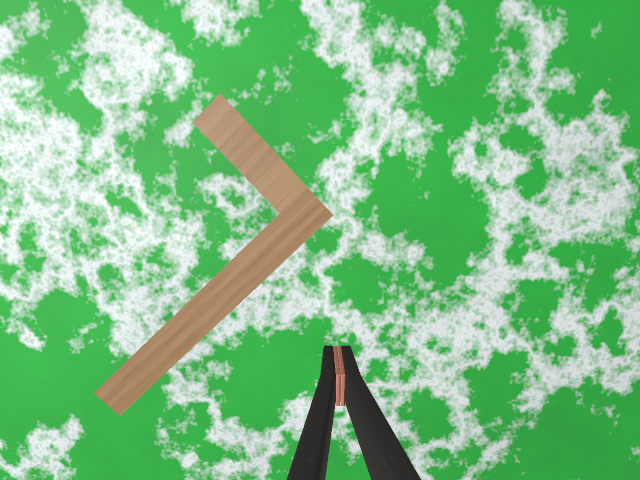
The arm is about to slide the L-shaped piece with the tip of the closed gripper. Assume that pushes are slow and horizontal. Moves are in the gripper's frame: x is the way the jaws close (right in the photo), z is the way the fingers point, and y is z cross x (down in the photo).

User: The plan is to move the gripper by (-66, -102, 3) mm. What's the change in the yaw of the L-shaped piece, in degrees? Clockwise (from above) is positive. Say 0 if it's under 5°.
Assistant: -36

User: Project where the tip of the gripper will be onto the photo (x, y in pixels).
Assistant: (212, 177)

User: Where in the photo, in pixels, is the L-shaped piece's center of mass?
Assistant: (230, 262)

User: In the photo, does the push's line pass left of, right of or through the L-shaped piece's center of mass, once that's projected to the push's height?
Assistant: Right of it

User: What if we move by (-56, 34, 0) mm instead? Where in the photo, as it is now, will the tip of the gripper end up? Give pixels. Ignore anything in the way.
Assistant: (243, 410)
